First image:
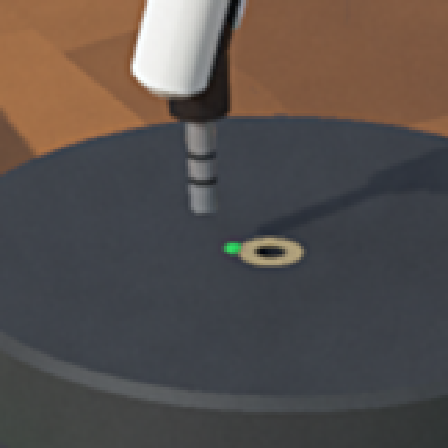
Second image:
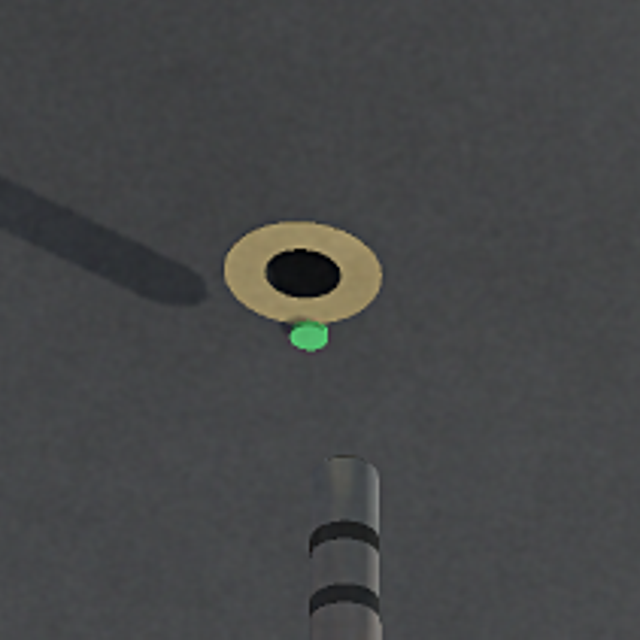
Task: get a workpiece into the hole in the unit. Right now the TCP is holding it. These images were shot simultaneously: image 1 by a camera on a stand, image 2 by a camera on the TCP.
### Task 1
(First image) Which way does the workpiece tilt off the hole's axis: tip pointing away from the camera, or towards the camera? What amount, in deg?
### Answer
Away, 2.5°

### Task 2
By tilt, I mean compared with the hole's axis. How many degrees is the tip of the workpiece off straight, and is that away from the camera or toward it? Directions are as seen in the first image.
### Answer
2.5°, away from the camera

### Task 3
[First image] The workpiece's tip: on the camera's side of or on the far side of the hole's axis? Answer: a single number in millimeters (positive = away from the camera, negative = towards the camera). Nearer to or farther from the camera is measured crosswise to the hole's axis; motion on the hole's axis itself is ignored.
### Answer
-0.7

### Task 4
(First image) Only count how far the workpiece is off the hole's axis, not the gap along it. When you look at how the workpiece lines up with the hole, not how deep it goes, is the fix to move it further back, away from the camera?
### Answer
Yes
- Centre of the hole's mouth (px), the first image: [270, 252]
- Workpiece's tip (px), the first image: [205, 210]
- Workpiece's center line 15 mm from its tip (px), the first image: [199, 102]
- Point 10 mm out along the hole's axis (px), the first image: [271, 180]
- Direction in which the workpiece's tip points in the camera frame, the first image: [-0.01, 0.87, 0.49]
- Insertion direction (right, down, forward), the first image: [-0.05, 0.89, 0.44]
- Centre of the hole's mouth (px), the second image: [302, 273]
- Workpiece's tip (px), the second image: [344, 467]
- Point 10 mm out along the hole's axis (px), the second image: [290, 436]
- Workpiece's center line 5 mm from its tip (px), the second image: [344, 554]
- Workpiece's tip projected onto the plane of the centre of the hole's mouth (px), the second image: [350, 370]
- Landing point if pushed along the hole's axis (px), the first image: [205, 254]

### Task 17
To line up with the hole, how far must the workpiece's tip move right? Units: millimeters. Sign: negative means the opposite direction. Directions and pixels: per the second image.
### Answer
-2.9

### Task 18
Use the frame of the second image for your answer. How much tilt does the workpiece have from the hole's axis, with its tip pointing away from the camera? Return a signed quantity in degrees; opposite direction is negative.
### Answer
-1.7
